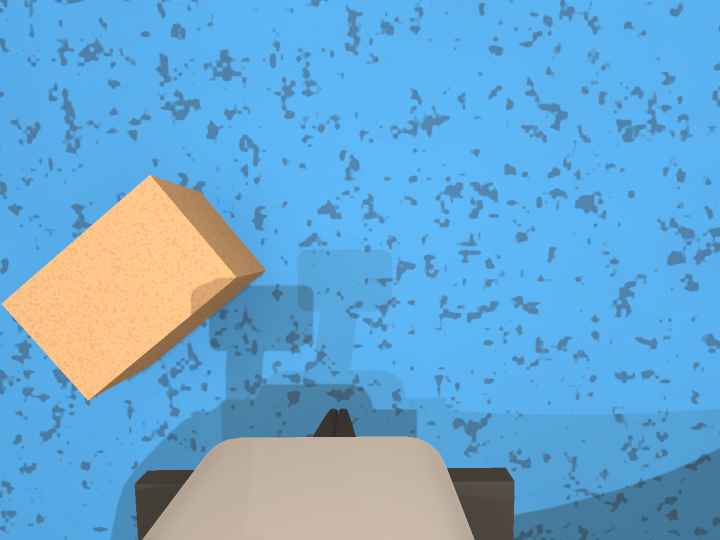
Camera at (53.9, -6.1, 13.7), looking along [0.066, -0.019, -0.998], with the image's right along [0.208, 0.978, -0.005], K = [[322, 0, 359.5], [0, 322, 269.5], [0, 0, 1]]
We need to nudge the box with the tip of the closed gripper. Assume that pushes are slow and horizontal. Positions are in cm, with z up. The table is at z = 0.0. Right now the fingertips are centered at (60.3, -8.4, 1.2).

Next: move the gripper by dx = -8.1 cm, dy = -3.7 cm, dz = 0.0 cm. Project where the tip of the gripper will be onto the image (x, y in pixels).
(199, 236)

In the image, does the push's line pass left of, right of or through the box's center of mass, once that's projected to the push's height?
Right of it

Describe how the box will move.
It slides, and turns counterclockwise by about 35° (seen from above).

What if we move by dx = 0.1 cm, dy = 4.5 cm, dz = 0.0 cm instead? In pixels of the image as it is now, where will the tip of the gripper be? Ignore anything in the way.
(448, 394)

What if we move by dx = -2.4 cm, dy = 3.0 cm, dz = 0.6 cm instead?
(402, 345)

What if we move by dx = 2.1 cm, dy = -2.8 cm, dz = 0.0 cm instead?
(283, 476)
